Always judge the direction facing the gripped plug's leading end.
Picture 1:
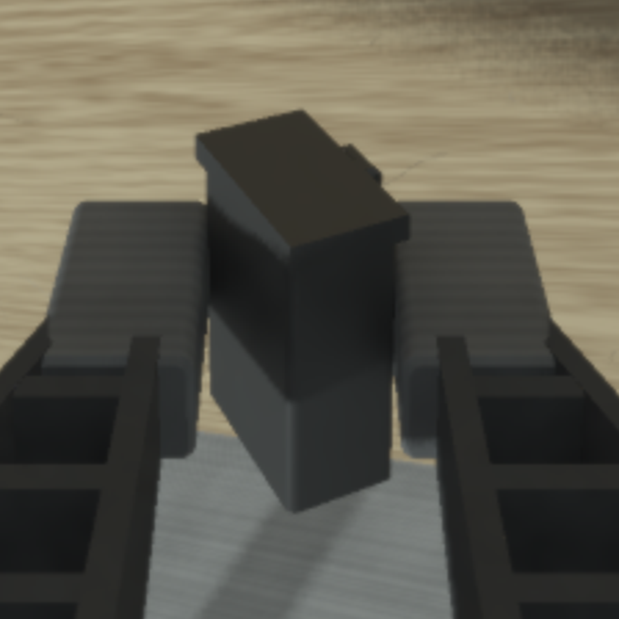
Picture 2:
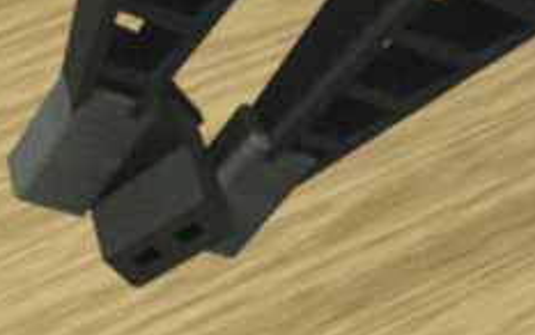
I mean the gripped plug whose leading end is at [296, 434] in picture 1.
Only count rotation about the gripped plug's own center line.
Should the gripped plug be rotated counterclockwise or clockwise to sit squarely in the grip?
Counterclockwise

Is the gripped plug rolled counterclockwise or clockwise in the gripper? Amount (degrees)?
26.2 degrees clockwise
